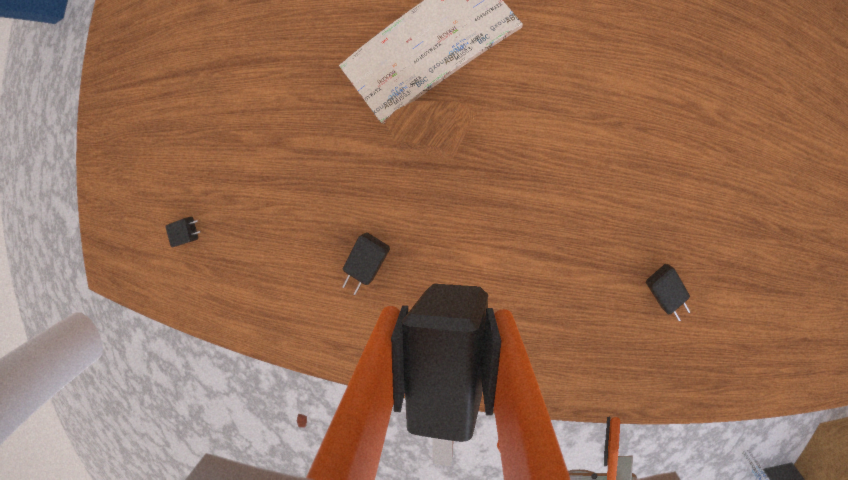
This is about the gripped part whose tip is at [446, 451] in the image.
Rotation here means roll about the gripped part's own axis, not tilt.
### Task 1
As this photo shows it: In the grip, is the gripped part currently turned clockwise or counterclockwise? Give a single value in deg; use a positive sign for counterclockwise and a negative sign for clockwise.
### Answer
-11

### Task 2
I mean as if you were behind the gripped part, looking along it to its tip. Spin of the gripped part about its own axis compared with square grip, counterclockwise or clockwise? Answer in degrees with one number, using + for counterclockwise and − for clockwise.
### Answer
-11

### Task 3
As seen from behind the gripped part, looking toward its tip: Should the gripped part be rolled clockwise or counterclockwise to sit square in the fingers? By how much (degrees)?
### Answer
Counterclockwise, 11 degrees

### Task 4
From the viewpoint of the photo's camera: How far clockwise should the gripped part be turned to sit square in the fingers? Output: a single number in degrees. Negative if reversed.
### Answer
-11
